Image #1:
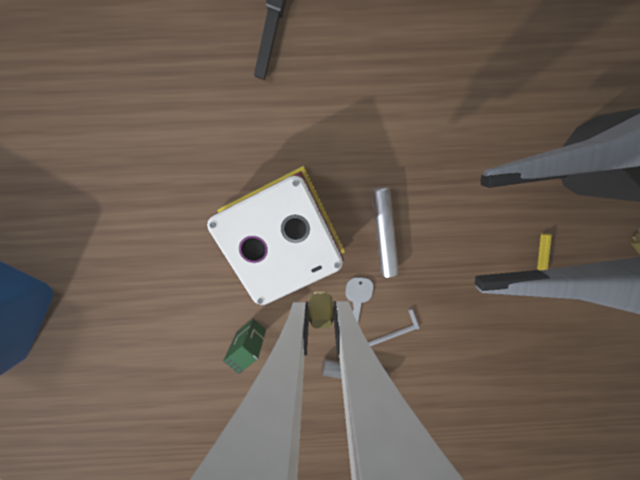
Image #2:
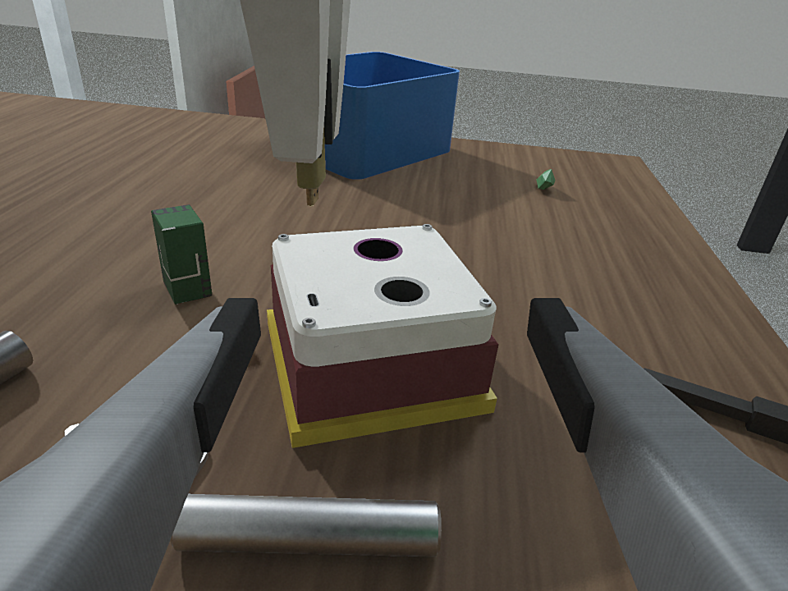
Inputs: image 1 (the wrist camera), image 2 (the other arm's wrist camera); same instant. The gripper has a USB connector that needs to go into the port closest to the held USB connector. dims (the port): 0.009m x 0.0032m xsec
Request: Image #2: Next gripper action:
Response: Twist the USB connector 25° counterclockwise, as seen from its tail end. Move the USB connector 2 mm to the far side. Then guide it straight in.
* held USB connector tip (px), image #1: (320, 293)
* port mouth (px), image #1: (316, 269)
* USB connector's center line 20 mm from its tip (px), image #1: (321, 311)
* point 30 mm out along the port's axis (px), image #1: (317, 286)
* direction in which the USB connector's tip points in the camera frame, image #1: [-0.01, -0.32, 0.95]
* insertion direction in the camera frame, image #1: [-0.03, -0.28, 0.96]
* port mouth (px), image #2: (312, 300)
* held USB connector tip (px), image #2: (312, 202)
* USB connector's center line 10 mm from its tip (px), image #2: (311, 173)
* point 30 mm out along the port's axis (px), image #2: (312, 229)
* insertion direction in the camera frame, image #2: [-0.07, 0.84, 0.53]
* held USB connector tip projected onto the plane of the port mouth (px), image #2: (313, 302)
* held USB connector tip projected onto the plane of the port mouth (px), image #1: (318, 267)

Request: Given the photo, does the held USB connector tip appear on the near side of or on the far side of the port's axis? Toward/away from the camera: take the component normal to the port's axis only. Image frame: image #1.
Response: near side

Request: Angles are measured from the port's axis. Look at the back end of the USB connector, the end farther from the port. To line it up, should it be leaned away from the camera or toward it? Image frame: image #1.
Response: Toward it
